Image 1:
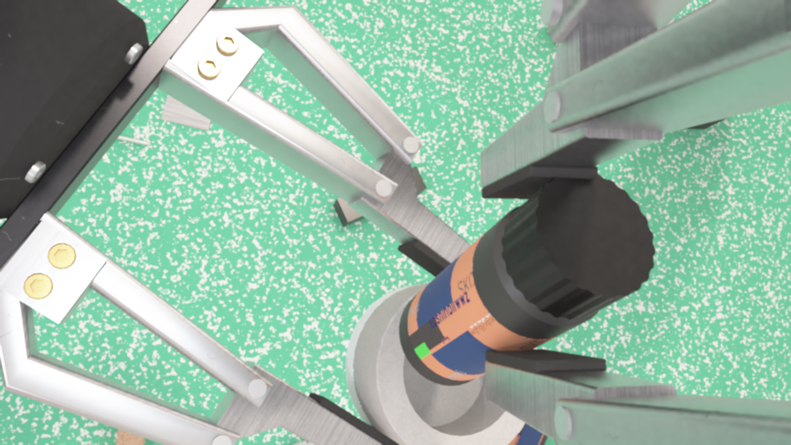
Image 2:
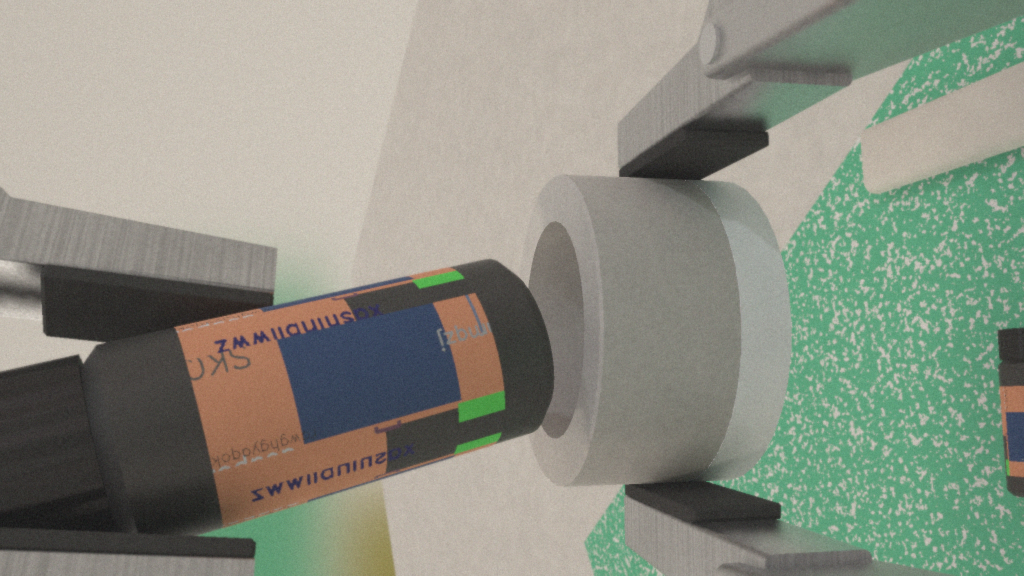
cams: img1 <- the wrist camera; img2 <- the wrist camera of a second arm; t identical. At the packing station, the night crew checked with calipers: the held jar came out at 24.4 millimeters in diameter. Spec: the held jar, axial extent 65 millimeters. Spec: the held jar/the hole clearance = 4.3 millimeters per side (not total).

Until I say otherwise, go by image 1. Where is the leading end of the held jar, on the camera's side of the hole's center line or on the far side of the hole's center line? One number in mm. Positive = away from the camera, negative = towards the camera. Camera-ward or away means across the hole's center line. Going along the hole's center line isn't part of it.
-10
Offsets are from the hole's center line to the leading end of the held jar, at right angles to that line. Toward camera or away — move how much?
10 mm away from the camera.
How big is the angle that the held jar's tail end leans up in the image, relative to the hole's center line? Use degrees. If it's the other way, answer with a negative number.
16
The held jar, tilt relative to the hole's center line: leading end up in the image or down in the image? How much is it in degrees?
down, 16°
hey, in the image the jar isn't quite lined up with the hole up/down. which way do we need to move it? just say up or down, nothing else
down
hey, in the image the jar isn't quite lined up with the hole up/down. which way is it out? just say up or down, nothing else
up
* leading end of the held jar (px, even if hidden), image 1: [442, 337]
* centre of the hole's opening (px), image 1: [462, 370]
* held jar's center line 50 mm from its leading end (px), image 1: [548, 264]
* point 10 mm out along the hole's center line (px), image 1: [480, 372]
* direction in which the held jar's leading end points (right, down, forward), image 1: [-0.34, 0.41, 0.85]
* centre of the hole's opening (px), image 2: [551, 329]
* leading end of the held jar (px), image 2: [518, 342]
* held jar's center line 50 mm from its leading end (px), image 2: [132, 444]
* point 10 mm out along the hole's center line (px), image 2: [487, 329]
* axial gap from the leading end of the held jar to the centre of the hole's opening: 8 mm
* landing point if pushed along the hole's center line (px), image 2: [575, 342]
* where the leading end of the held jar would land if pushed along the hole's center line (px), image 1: [429, 337]
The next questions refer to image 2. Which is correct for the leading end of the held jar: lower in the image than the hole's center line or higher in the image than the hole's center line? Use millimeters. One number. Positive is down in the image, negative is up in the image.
2
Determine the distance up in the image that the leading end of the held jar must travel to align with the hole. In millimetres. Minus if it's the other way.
2
